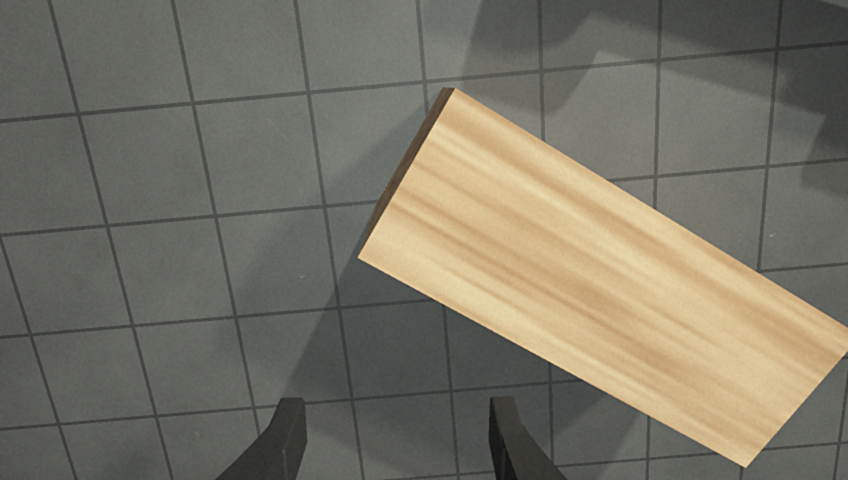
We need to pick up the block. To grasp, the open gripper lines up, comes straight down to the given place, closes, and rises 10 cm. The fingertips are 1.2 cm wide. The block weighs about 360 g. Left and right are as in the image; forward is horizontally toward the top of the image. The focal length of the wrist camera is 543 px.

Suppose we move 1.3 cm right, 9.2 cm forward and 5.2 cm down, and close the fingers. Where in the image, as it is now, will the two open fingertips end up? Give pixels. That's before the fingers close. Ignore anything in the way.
(360, 80) and (516, 80)

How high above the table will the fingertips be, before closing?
4.1 cm

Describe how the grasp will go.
It slips out as the fingers close.
